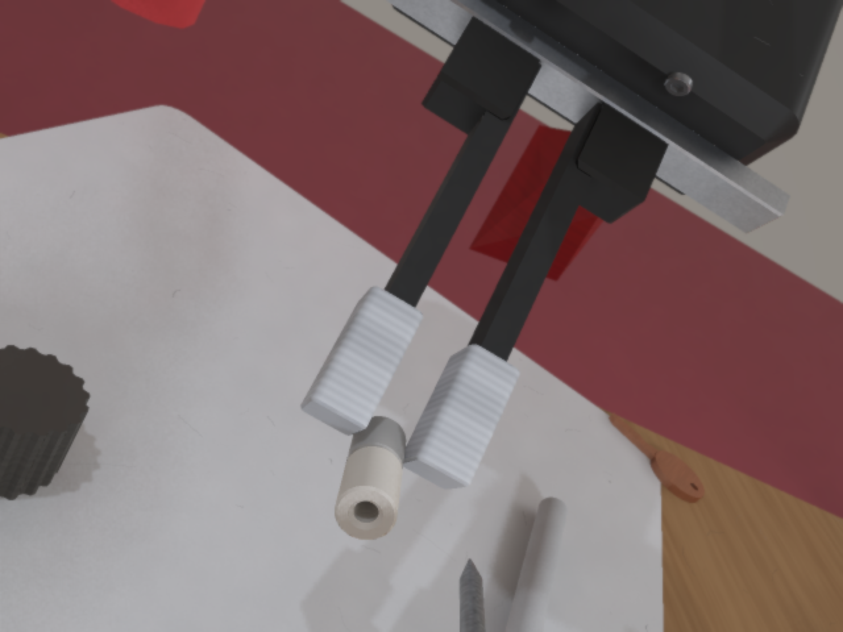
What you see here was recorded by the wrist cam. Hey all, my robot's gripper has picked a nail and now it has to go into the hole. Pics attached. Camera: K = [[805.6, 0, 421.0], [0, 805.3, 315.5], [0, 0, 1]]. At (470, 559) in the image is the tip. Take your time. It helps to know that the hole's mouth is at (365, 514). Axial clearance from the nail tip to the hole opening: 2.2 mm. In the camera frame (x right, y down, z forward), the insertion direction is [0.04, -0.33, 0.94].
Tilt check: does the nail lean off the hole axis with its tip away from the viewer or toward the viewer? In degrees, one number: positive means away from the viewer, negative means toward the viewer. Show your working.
Tip at (470, 559)
10 mm back along its center line: (471, 605)
If it were straight, that would be at (471, 606)
The difference has a component of 1.0 px toward the viewer
At about 6.16 px/mm, that's 1.0 / 6.16 = 0.2 mm
Its rear end leans asin(0.2 / 10) = 1° that way, so its tip points away from the viewer
=> 1

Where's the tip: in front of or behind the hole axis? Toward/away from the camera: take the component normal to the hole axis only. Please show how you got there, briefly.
Tip at (470, 559), hole at (365, 514)
Gap along the axis ≈ 2.2 mm
Pushed straight in, it lands at (469, 550)
Its miss has a component of 27.8 px away from the viewer
Scale that way ≈ 5.79 px/mm
Offset = 27.8 / 5.79 = 4.8 mm
=> behind

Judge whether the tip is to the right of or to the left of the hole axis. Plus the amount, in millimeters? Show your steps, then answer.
Tip at (470, 559), hole at (365, 514)
Gap along the axis ≈ 2.2 mm
Pushed straight in, it lands at (469, 550)
Its miss has a component of 106.7 px to the right
Scale that way ≈ 6.8 px/mm
Offset = 106.7 / 6.8 = 15.7 mm
=> 15.7 mm right

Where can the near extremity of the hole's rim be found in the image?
(366, 503)

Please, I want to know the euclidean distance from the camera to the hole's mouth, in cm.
12.2 cm

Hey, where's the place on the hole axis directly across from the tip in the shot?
(363, 523)
